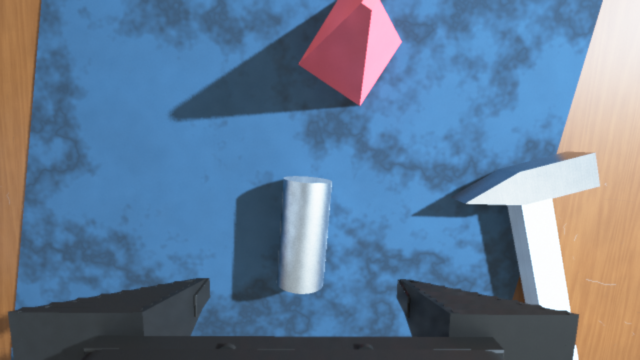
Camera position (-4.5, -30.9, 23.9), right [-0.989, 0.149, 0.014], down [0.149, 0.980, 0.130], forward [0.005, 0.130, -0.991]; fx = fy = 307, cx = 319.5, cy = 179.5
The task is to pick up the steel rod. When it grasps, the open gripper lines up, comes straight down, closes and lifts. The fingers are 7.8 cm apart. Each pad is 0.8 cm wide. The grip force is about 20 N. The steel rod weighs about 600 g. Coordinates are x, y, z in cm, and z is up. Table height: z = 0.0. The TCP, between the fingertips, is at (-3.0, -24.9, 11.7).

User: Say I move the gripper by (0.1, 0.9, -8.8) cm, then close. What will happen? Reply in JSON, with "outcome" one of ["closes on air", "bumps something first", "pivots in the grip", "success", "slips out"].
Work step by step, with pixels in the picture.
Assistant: Open fingertips: (253, 239) and (363, 240)
Their height above the table: 3.0 cm
Way in: clear.
The fingers overlap it by 0.6 cm from their tips.
They meet a corner or a slope.
That's too steep for friction to hold.
Answer: {"outcome": "slips out"}

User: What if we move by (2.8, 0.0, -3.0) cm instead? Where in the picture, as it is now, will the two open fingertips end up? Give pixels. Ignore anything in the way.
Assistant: (175, 267) and (327, 268)

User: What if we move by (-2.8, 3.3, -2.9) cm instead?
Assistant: (293, 312) and (441, 313)

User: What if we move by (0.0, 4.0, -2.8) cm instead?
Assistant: (243, 333) and (391, 334)

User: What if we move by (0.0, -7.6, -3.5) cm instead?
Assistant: (204, 111) and (360, 114)

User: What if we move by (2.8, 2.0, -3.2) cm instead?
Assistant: (186, 301) and (333, 302)

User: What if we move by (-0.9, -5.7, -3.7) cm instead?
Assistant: (229, 145) and (381, 147)

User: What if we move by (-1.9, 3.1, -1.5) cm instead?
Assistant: (272, 326) and (434, 327)

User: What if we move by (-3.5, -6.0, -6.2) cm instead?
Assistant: (284, 133) and (415, 135)
